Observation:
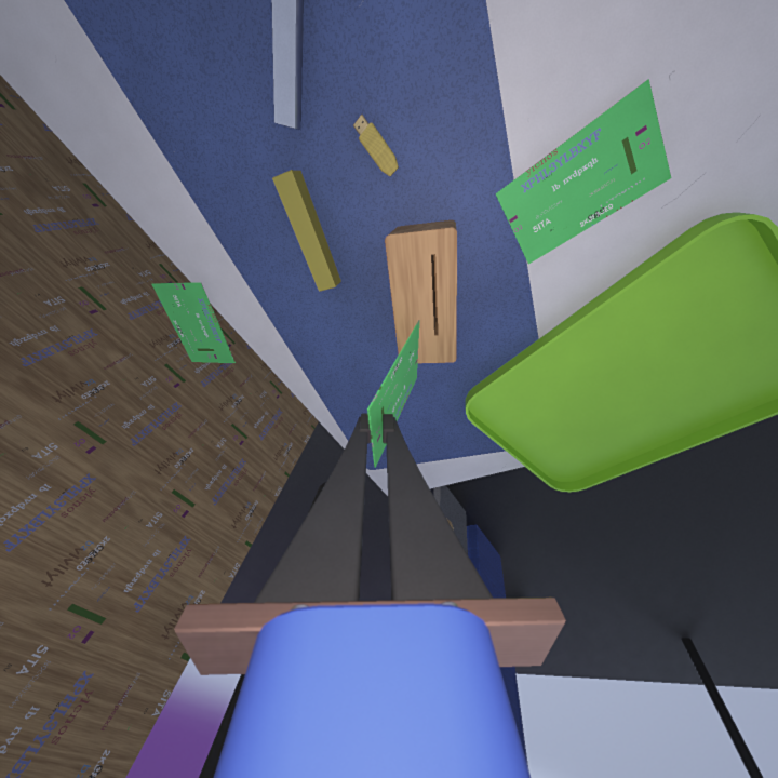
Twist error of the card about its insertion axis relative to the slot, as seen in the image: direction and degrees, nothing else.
clockwise 8°

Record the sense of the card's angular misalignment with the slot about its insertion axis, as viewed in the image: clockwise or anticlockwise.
clockwise

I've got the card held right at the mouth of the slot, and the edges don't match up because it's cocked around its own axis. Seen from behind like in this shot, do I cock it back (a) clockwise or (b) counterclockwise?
b

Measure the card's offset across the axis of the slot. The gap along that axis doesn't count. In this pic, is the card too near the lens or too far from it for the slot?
Too far

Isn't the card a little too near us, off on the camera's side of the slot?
No

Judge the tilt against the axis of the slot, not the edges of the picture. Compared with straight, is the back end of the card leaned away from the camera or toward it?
Away from the camera

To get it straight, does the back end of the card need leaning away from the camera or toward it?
Toward the camera

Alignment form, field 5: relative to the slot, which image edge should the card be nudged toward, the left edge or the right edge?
Right edge

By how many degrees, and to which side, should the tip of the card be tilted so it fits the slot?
11° to the left

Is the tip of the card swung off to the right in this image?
Yes.
